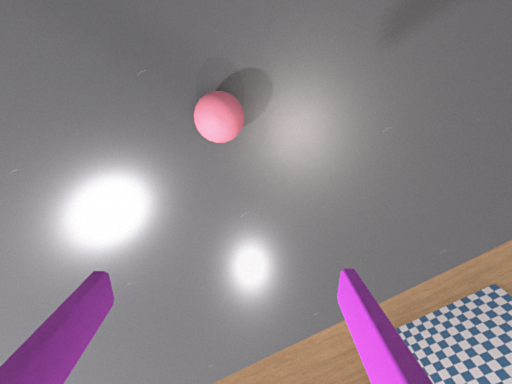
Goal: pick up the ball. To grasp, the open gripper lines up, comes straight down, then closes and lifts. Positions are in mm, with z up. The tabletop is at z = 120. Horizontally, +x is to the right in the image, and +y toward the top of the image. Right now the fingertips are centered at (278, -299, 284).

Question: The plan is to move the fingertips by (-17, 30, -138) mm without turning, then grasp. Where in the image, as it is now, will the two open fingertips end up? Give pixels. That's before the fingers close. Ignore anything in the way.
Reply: (164, 148) and (272, 148)

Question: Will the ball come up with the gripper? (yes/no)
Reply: no

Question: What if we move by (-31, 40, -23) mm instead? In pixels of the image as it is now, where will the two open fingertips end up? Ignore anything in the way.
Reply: (47, 176) and (261, 175)

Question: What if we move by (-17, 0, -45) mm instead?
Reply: (120, 232) and (285, 231)

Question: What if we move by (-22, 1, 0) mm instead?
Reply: (55, 285) and (285, 282)

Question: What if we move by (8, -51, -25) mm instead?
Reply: (164, 329) and (328, 327)

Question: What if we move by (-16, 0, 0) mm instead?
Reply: (71, 287) and (300, 284)

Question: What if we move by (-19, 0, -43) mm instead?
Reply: (115, 234) and (282, 233)

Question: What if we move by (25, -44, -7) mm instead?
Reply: (187, 350) and (375, 347)
